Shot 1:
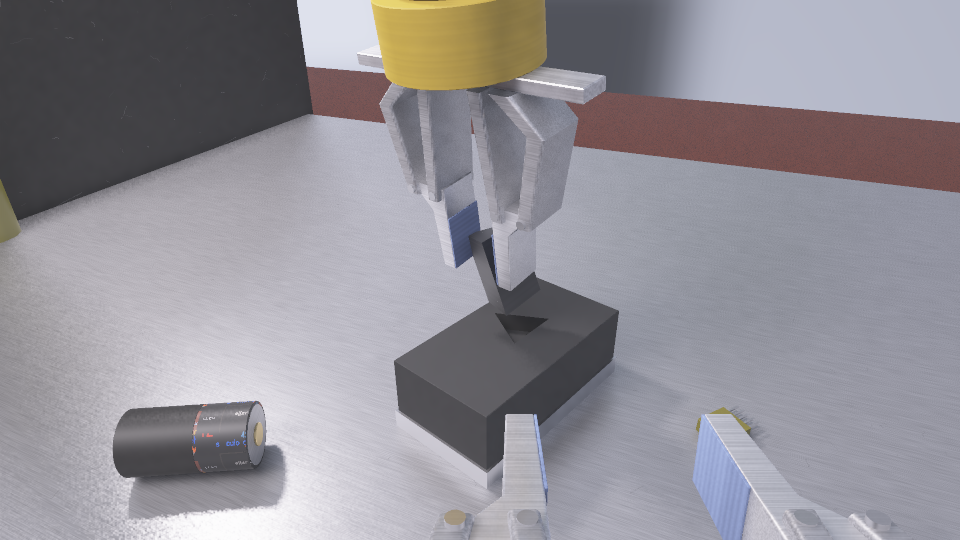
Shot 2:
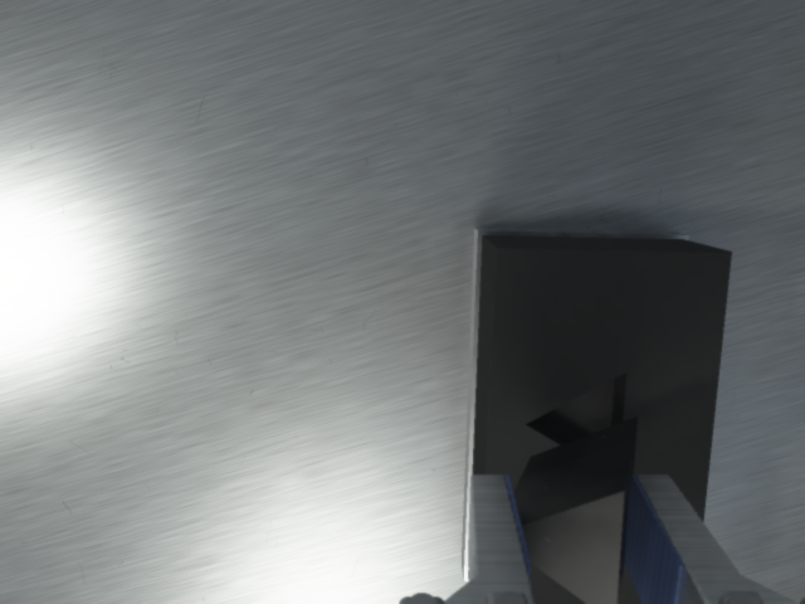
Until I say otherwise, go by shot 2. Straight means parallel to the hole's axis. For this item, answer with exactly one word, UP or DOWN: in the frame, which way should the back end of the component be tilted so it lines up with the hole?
UP
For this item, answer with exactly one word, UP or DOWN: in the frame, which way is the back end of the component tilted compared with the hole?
DOWN
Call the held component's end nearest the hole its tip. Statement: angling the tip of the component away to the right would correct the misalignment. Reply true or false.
false
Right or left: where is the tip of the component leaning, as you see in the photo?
right
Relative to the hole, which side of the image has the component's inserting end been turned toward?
Right
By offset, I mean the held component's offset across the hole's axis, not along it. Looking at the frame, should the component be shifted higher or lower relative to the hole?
Higher
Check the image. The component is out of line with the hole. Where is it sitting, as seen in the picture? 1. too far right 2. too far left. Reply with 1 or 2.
2
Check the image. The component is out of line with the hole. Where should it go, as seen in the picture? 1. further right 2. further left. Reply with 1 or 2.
1
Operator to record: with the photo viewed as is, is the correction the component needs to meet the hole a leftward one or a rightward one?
Rightward
